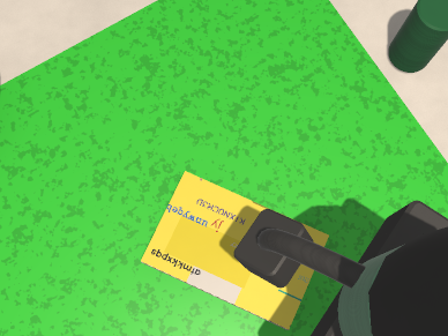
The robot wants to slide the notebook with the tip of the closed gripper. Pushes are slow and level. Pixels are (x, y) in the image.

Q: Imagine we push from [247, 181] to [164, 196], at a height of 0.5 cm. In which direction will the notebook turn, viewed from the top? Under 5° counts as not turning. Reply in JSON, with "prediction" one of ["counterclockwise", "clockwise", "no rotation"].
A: {"prediction": "counterclockwise"}
